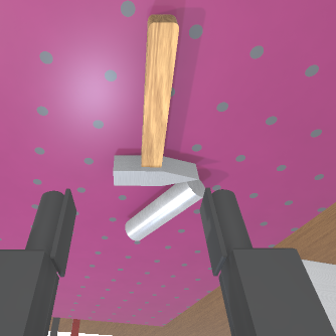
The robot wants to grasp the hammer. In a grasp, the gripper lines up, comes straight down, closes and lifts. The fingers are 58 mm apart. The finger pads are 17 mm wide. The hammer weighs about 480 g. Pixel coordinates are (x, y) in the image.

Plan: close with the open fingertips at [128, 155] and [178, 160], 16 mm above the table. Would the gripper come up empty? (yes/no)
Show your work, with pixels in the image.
Way in: clear.
The fingers overlap it by 3 mm from their tips.
Width at the pads: 24 mm
Once gripped, the pads press on it head-on.
Weight: about 480 g
Center of mass: [148, 165], 17 mm horizontally from the middle of where it's gripped
The pads can hold that.
Answer: no
